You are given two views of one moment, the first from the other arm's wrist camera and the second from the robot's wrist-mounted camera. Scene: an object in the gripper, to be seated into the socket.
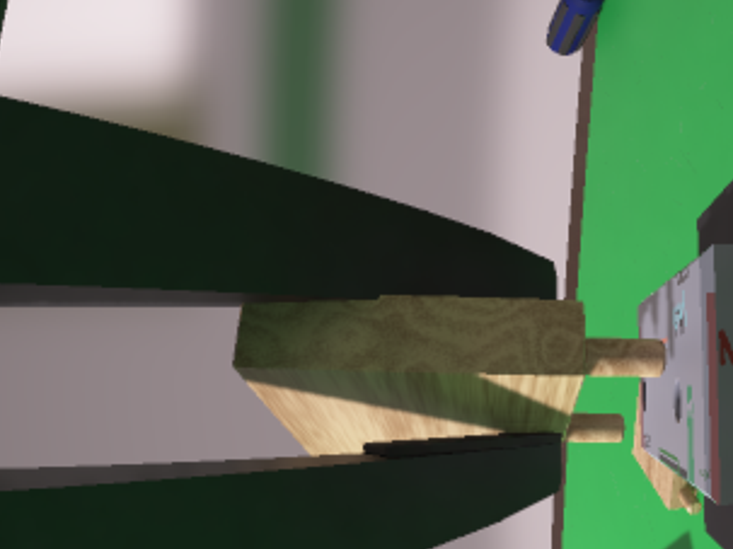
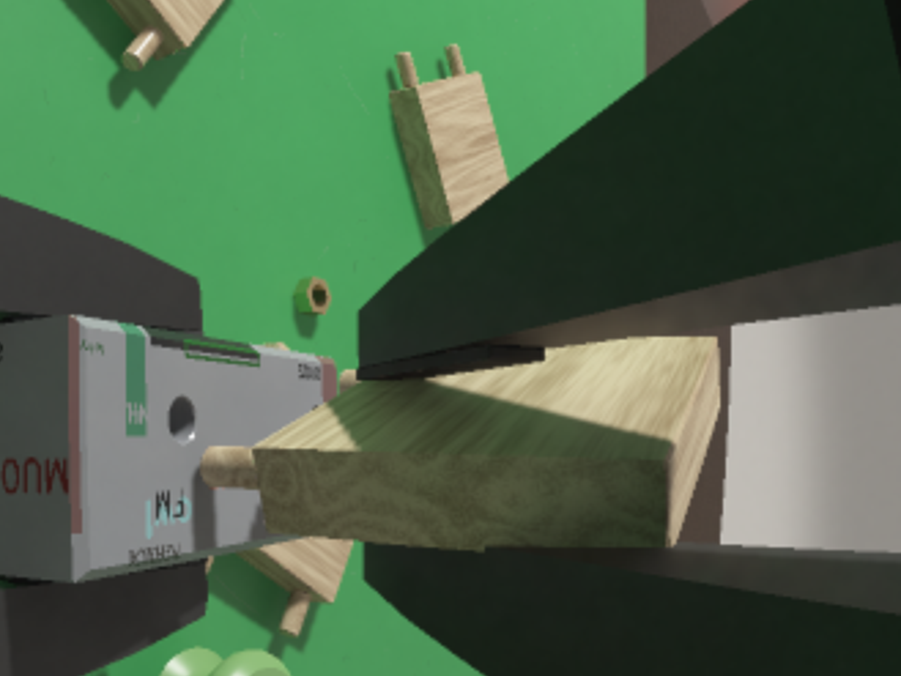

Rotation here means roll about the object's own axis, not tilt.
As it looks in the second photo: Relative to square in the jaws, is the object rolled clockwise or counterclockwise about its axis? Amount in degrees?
18.8° counterclockwise
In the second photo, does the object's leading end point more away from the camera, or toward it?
Away
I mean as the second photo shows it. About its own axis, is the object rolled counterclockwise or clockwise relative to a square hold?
Counterclockwise
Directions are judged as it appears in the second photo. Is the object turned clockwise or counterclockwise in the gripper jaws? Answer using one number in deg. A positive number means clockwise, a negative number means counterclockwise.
-18.8
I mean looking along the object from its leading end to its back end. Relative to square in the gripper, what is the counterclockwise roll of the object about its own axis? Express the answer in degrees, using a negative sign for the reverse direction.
-18.8
